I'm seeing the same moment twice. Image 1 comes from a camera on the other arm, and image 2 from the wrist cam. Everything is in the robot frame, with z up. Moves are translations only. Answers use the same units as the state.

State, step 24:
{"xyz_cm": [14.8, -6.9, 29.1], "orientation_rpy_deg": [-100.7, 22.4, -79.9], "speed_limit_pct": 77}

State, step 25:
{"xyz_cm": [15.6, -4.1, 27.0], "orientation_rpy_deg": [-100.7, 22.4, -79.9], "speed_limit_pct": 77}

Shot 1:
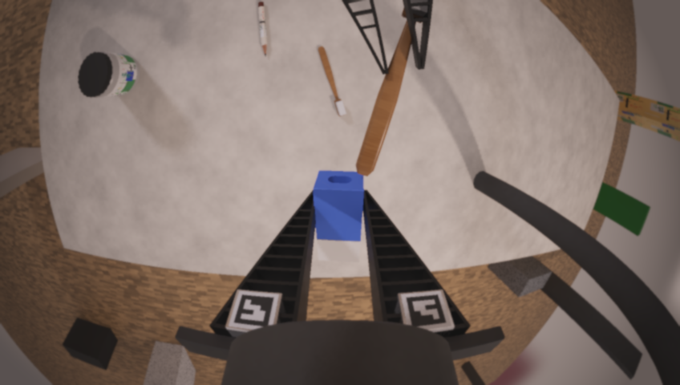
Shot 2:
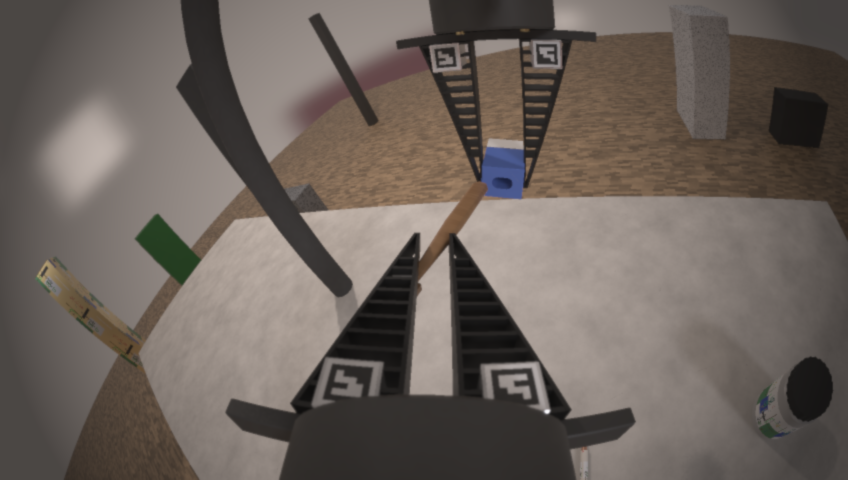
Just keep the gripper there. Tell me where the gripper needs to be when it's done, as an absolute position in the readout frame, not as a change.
[15.6, -4.1, 27.0]
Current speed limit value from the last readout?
77%
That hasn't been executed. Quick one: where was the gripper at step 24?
[14.8, -6.9, 29.1]
